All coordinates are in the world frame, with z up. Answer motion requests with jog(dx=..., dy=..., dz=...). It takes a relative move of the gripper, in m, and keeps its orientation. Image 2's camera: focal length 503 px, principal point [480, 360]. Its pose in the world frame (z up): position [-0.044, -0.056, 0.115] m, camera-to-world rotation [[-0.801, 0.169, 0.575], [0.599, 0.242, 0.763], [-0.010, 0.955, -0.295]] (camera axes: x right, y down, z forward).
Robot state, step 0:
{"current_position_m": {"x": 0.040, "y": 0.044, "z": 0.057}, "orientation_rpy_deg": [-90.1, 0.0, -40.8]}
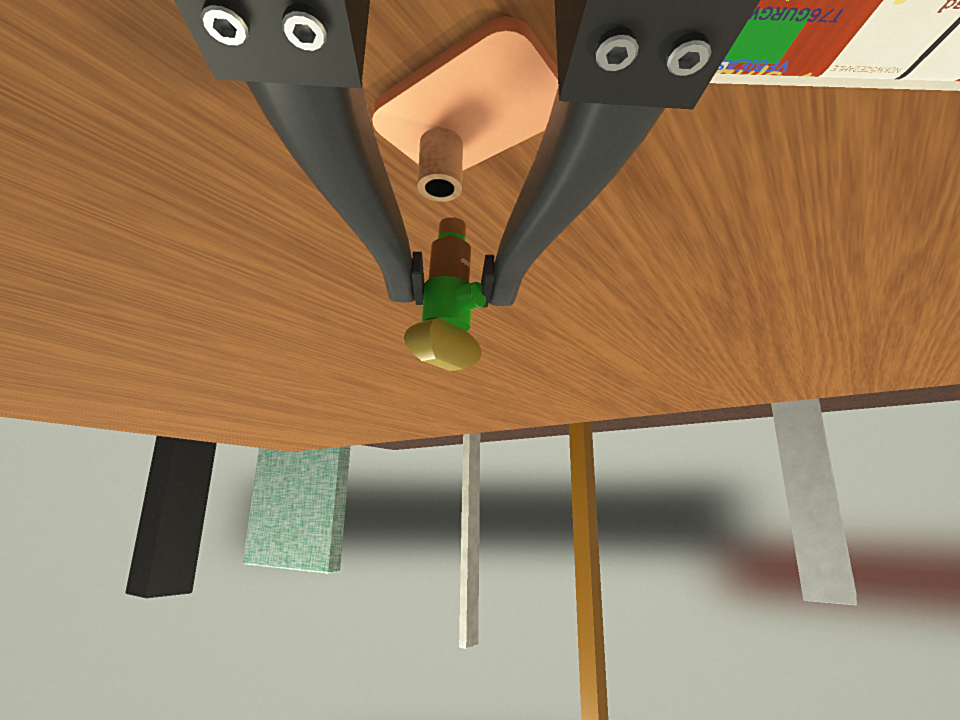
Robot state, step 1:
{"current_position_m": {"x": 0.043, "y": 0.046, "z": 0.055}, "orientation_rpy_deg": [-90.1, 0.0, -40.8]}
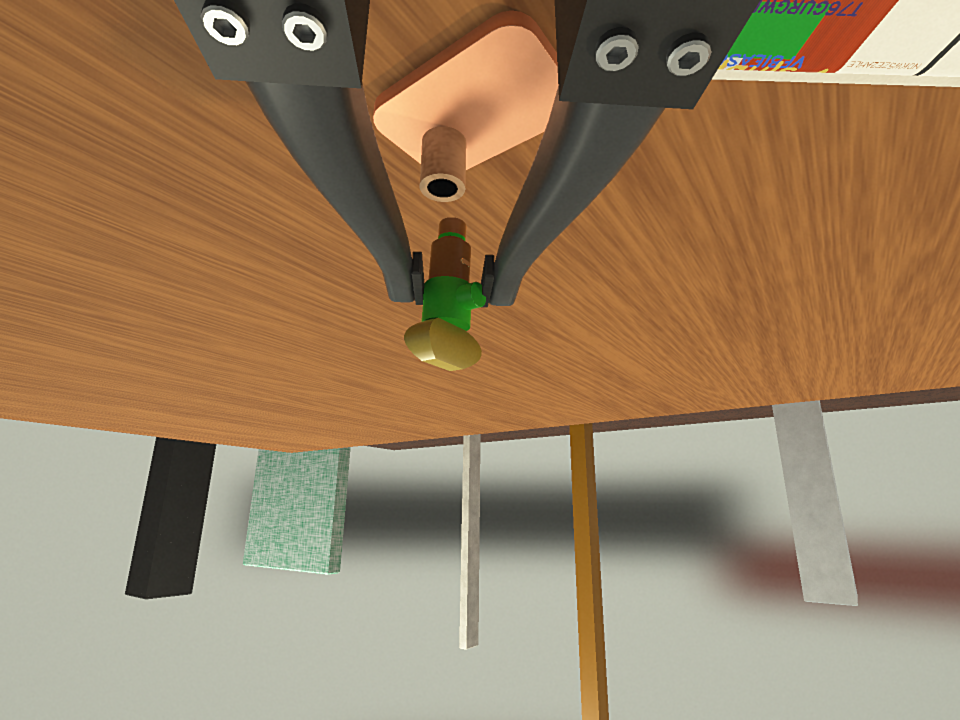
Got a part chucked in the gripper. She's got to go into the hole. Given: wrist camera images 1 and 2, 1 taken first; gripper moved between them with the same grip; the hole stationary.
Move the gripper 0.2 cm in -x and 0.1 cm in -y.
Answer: jog(dx=-0.002, dy=-0.001, dz=0.000)

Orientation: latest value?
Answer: [-90.1, 0.0, -40.8]

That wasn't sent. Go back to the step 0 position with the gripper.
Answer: jog(dx=-0.003, dy=-0.002, dz=0.002)
